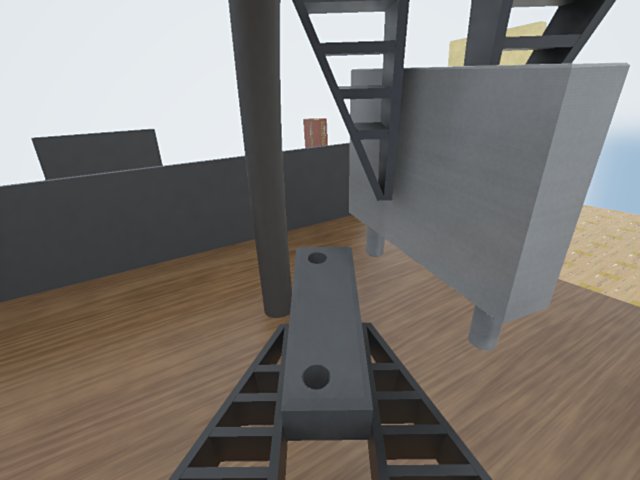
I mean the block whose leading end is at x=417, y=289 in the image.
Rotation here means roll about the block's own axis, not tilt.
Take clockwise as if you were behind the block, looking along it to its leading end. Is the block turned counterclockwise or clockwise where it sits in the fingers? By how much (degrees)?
Counterclockwise, 23 degrees
